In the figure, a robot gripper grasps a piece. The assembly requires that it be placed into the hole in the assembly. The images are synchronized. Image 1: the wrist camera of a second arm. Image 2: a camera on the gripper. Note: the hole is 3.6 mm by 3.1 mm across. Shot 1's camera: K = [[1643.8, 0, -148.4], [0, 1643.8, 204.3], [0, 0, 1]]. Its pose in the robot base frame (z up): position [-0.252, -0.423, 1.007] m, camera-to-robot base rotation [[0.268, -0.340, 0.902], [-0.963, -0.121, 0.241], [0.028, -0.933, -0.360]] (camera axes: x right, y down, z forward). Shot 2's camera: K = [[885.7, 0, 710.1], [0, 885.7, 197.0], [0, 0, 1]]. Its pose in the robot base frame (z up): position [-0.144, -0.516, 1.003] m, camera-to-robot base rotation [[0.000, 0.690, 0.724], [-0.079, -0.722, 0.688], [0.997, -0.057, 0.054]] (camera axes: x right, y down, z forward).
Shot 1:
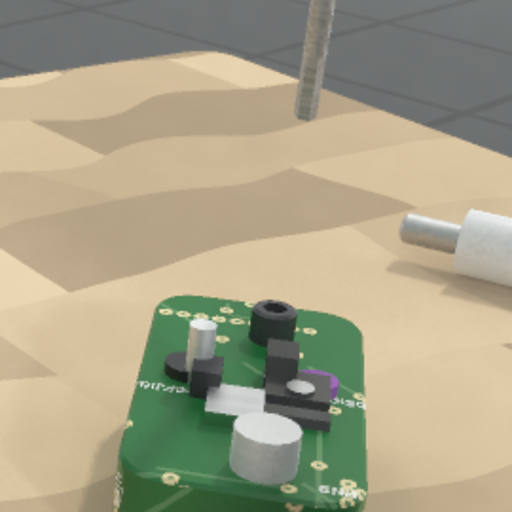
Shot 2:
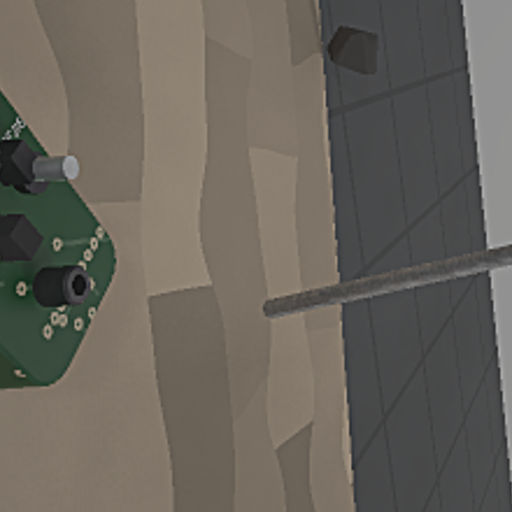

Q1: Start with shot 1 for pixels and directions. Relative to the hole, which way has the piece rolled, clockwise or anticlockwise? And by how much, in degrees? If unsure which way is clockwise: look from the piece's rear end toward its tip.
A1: Hard to tell from this view: somewhere between 33° clockwise and 0°. I'd look again from closer, or from another side.
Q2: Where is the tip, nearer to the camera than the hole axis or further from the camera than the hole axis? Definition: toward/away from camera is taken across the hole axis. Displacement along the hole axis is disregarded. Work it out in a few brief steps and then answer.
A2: Shot 1: tip at (304, 116), hole at (275, 307)
Shot 2: tip at (268, 309), hole at (79, 285)
Let g be the gap along the axis, d the offset away from shot 1's camera, and s the offset to the right in shot 1
s ≈ 0.6 mm
In shot 1 it looks 26.3 mm out along the axis: 0.92 g + 0.4 d = 26.3
In shot 2 it looks 5.7 mm across the axis (down is positive): 0.66 d + 0.75 s = 5.7
Solving: g = 25.1 mm, d = 8.0 mm
Final answer: Further
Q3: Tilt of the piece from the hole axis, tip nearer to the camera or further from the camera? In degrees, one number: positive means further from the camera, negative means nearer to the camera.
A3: 15
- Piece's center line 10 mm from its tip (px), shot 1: (314, 52)
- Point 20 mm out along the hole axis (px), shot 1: (293, 170)
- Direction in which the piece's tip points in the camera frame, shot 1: [0.03, 0.81, 0.58]
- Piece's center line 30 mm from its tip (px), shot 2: (442, 270)
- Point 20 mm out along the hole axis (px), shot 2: (215, 276)
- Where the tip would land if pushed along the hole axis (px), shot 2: (103, 320)
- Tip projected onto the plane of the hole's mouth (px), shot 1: (282, 286)
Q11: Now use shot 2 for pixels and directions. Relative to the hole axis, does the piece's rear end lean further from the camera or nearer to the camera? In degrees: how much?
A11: Nearer, 12°
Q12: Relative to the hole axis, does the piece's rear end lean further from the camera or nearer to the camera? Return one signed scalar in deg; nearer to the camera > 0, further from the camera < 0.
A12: 12
